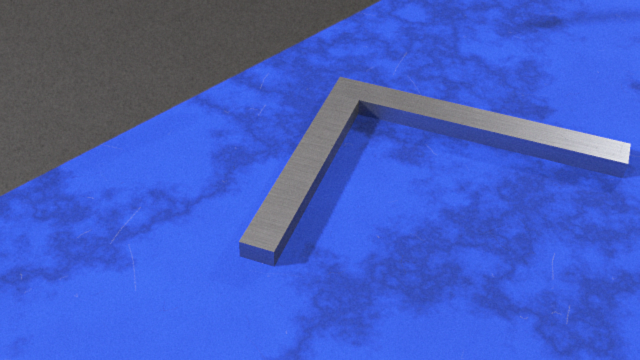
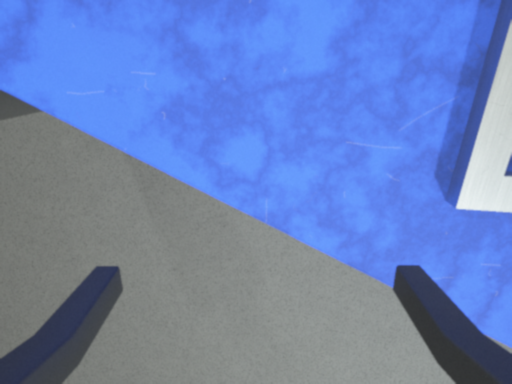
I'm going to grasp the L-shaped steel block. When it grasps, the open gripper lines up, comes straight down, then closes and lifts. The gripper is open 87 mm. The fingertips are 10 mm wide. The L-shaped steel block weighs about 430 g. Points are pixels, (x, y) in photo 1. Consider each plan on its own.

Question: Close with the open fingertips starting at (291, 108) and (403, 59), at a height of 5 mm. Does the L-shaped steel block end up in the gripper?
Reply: No.

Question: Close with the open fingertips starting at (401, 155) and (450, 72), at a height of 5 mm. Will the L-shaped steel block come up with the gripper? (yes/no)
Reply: yes

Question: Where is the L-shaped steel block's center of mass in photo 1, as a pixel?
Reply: (404, 143)
